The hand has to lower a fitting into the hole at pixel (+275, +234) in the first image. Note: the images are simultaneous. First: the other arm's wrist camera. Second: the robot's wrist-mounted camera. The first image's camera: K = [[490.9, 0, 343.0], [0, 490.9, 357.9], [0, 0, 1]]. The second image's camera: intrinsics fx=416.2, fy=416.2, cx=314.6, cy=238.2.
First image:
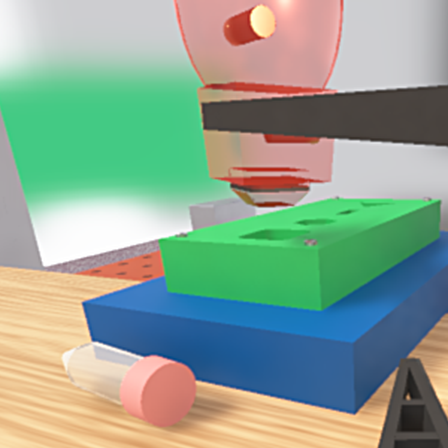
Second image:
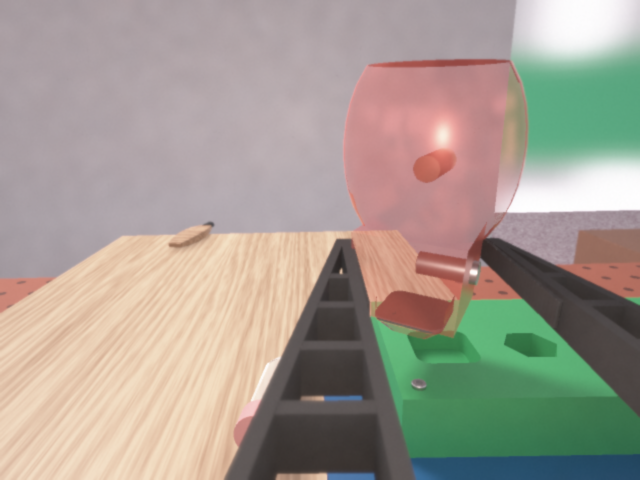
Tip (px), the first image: [270, 204]
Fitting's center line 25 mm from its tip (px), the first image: [266, 113]
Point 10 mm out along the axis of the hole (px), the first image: [272, 203]
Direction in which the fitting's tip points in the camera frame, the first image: [-0.02, 0.91, 0.42]
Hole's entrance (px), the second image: [442, 345]
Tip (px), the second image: [413, 325]
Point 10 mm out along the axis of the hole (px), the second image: [444, 317]
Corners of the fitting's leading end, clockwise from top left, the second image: [400, 311], [438, 321], [428, 340], [387, 329]
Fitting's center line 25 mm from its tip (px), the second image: [419, 247]
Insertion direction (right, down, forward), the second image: [0.01, 0.96, 0.27]
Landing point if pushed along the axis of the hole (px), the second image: [411, 358]
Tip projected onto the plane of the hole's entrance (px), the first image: [273, 241]
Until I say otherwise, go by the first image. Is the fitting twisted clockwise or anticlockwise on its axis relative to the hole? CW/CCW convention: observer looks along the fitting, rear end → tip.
Clockwise
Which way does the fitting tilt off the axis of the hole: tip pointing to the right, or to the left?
Left
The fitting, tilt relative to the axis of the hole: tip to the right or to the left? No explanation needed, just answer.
Left
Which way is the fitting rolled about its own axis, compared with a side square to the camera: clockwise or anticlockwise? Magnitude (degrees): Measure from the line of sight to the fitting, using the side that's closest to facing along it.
26 degrees anticlockwise
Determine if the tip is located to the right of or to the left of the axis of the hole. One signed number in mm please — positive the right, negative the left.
-1
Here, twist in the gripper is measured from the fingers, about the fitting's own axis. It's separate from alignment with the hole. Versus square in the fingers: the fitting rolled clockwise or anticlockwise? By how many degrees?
30 degrees clockwise
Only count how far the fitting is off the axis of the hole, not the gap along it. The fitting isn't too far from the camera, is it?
No, it isn't.
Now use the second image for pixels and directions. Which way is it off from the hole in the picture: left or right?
Left
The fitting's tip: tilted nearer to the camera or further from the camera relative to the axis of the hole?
Further
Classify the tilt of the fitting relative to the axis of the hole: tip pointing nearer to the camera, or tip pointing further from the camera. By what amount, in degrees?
3 degrees further
